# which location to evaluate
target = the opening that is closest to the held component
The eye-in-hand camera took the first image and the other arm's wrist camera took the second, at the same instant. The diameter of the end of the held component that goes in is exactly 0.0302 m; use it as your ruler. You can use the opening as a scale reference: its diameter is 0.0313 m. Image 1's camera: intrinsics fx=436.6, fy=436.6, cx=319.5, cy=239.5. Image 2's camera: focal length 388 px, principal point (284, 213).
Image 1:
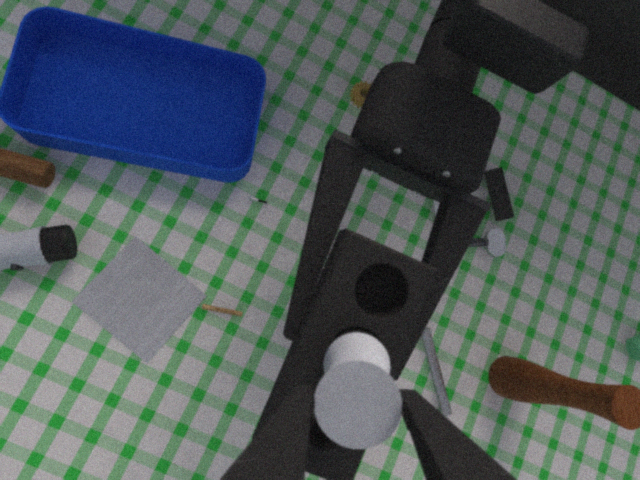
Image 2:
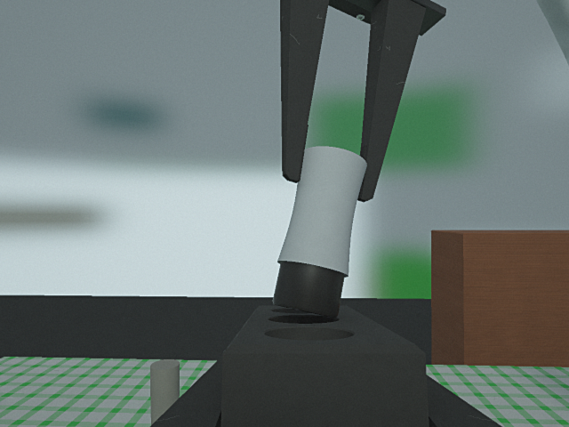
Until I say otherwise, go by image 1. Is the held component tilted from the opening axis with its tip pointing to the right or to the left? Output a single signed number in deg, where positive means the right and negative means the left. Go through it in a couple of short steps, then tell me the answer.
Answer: Tip at (356, 356)
50 mm back along its center line: (357, 385)
If it were straight, that would be at (383, 383)
The difference has a component of 25.4 px to the left
At about 2.23 px/mm, that's 25.4 / 2.23 = 11.4 mm
Its back end leans asin(11.4 / 50) = 13° that way, so its tip points to the right
So: 13
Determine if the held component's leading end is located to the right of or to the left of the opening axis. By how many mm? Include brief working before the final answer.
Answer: Tip at (356, 356), opening at (355, 355)
Gap along the axis ≈ 3.4 mm
Pushed straight in, it lands at (355, 354)
Its miss has a component of 0.6 px to the left
Scale that way ≈ 1.76 px/mm
Offset = 0.6 / 1.76 = 0.3 mm
So: left, 0.3 mm
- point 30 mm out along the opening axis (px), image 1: (370, 369)
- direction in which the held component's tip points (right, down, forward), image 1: [0.08, 0.02, 1.00]
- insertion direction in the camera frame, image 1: [-0.15, 0.03, 0.99]
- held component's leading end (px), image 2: (304, 311)
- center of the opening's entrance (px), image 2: (303, 318)
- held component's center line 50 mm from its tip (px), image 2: (324, 206)
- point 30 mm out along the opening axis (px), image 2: (303, 252)
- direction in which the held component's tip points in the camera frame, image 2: [-0.21, 0.95, -0.24]
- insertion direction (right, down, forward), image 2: [0.00, 0.99, -0.15]
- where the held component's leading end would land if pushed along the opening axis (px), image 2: (304, 318)
